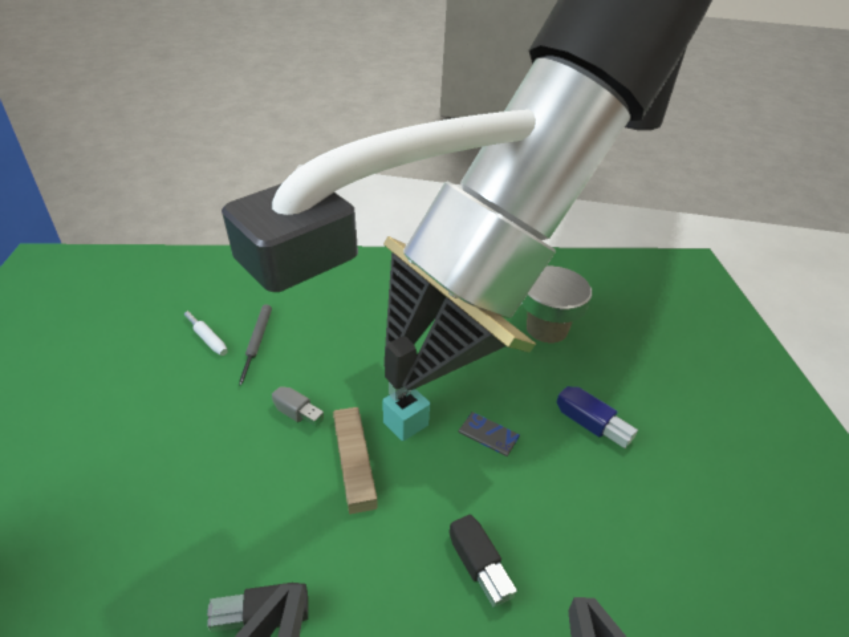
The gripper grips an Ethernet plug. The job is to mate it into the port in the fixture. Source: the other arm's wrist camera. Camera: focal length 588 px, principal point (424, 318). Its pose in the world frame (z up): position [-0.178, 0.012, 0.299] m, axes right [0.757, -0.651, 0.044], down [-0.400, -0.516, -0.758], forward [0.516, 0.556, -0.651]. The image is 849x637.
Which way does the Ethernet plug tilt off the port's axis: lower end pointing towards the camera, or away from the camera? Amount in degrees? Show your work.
Lower end at (399, 393)
30 mm back along its center line: (400, 360)
If it were straight, that would be at (400, 356)
The difference has a component of 3.9 px towards the camera
At about 1.27 px/mm, that's 3.9 / 1.27 = 3.1 mm
Its rear end leans asin(3.1 / 30) = 6° that way, so its lower end points away from the camera
=> away, 6°
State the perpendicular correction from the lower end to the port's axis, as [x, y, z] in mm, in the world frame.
[-0.6, -7.0, 0.0]
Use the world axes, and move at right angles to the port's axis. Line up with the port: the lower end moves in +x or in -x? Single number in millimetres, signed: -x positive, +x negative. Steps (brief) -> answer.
Move right ≈ 4.1 mm, along [0.76, -0.65, 0.00]
Move away from the camera ≈ -5.8 mm, along [0.65, 0.76, 0.00]
x: 4.1 × 0.76 + -5.8 × 0.65 = -0.7 mm
=> +0.7
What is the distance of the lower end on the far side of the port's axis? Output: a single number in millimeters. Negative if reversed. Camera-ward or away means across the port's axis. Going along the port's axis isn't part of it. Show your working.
Lower end at (399, 393), port at (406, 401)
Gap along the axis ≈ 0.7 mm
Pushed straight in, it lands at (399, 393)
Its miss has a component of 7.4 px away from the camera
Scale that way ≈ 1.29 px/mm
Offset = 7.4 / 1.29 = 5.7 mm
=> +5.7
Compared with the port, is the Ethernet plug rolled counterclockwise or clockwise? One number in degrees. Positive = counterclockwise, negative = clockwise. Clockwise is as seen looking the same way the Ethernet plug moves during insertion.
-3
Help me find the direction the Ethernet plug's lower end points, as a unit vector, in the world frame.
[0.06, 0.08, -0.99]
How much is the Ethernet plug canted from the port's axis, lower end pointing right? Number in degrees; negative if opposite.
0
